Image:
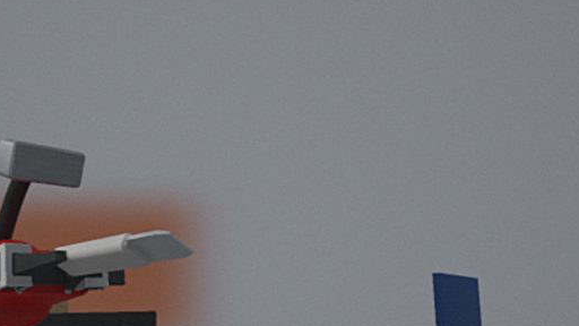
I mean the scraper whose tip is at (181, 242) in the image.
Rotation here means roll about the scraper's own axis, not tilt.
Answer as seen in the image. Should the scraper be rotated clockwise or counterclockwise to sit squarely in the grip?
counterclockwise
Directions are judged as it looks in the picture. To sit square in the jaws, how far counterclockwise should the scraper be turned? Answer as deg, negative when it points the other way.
31
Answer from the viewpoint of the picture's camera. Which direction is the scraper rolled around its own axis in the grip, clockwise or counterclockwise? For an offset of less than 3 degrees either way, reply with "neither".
clockwise
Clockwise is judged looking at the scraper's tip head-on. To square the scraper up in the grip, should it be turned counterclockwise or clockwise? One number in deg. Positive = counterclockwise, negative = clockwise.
31
